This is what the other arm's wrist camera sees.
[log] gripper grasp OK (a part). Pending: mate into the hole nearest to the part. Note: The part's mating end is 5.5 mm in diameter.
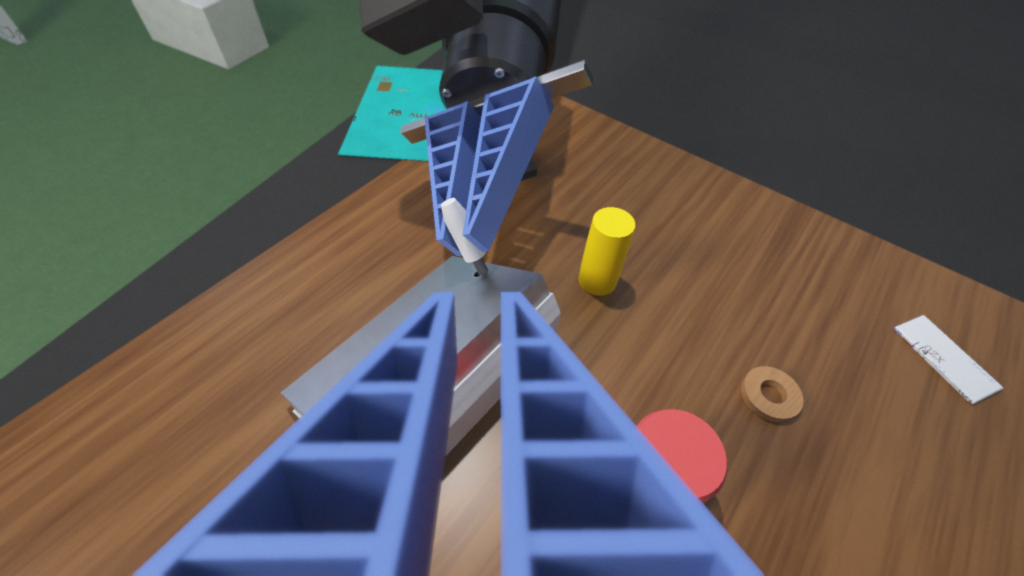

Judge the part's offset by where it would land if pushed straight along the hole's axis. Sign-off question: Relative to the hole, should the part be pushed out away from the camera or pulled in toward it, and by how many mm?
Out away from the camera, 3.9 mm
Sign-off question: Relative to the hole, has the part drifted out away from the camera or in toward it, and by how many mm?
In toward the camera, 3.9 mm
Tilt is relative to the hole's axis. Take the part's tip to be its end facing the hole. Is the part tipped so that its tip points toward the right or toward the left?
Its tip points toward the right.
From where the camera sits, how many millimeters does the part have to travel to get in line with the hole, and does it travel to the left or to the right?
2.5 mm, to the left
